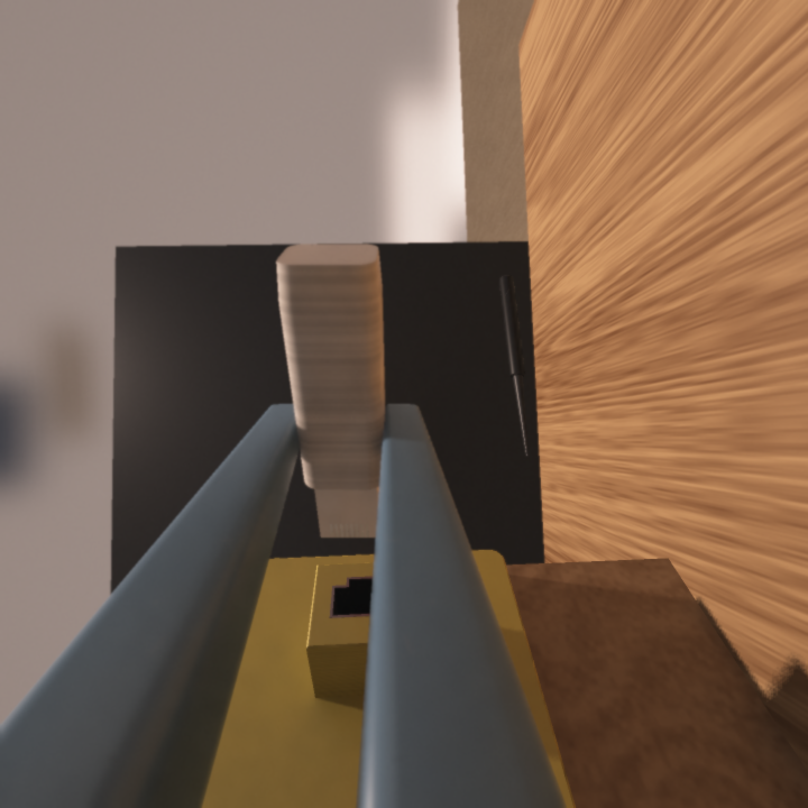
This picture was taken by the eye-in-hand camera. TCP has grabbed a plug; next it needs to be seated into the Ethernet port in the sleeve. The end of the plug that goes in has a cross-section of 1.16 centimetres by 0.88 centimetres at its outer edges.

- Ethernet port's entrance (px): [360, 600]
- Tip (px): [351, 526]
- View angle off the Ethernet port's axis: 36°
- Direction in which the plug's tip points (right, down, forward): [0.00, 0.85, 0.53]
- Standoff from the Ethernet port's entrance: 24 mm
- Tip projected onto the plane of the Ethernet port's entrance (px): [357, 599]
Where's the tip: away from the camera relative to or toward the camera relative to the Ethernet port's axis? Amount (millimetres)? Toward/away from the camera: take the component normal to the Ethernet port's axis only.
0 mm
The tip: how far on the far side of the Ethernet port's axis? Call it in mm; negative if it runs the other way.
0
